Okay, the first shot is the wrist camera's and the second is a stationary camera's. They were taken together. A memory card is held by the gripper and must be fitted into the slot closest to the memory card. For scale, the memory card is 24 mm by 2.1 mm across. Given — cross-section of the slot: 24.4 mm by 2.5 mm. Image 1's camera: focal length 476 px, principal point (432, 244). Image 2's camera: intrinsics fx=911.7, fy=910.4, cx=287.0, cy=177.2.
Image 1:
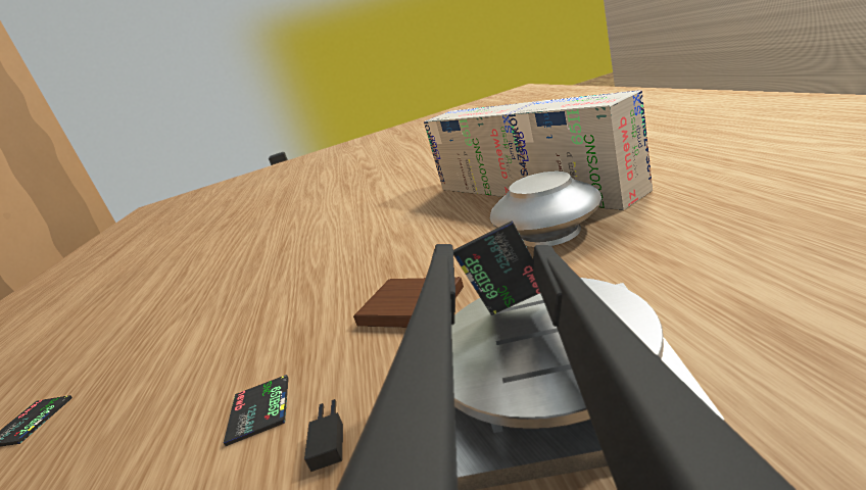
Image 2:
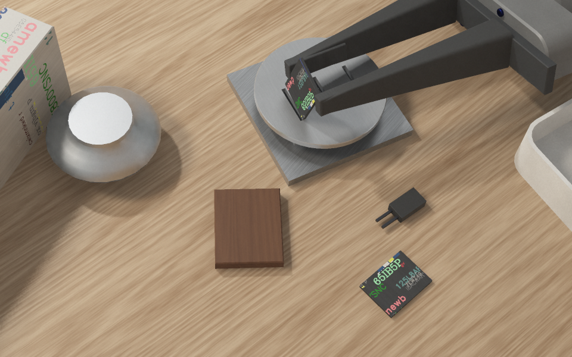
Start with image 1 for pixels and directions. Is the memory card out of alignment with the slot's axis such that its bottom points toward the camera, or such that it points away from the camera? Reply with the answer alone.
Away

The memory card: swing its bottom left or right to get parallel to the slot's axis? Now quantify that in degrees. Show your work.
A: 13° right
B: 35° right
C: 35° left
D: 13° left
Bottom at (519, 301)
30 mm back along its center line: (484, 241)
If it were straight, that would be at (502, 230)
The difference has a component of 19.8 px left
At about 2.83 px/mm, that's 19.8 / 2.83 = 7.0 mm
Its back end leans asin(7.0 / 30) = 13° that way, so its bottom points right
=> D

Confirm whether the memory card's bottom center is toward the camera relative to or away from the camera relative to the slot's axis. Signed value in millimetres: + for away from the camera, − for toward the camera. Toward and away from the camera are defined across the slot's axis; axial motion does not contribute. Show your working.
Image 1: bottom at (519, 301), slot at (522, 306)
Image 2: bottom at (295, 101), slot at (292, 104)
Let g be the gap along the axis, d the offset away from image 1's camera, and s the offset to the right in image 1
s ≈ -0.6 mm
In image 1 it looks 2.0 mm out along the axis: 0.85 g + 0.52 d = 2.0
In image 2 it looks 1.2 mm across the axis (right is positive): -0.86 d - 0.51 s = 1.2
Solving: g = 3.0 mm, d = -1.0 mm
=> -1.0

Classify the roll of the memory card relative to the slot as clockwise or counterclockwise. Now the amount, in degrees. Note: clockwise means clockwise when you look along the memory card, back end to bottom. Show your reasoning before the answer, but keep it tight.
Across its bottom, its midline runs from (491, 314) to (548, 288)
Matched to the slot, that would run from (491, 314) to (548, 288)
So it's rolled about 0°
=> 0°

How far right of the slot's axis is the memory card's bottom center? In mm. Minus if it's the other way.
-0.6
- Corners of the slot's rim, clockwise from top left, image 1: (490, 311), (552, 297), (554, 300), (491, 315)
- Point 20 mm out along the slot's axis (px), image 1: (511, 260)
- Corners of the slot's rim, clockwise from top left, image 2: (281, 89), (285, 88), (304, 119), (300, 120)
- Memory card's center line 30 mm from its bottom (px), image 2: (309, 78)
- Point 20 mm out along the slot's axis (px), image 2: (294, 83)
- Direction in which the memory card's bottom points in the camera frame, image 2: [-0.25, 0.35, 0.90]
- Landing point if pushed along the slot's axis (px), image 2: (294, 104)
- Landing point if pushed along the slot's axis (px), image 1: (521, 308)

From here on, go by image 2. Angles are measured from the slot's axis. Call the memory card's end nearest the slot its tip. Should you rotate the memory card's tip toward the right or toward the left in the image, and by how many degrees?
Toward the right, 12°

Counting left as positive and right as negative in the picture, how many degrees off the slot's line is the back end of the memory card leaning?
-12°

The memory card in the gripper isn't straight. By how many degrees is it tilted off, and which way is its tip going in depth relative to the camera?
9°, tip away from the camera
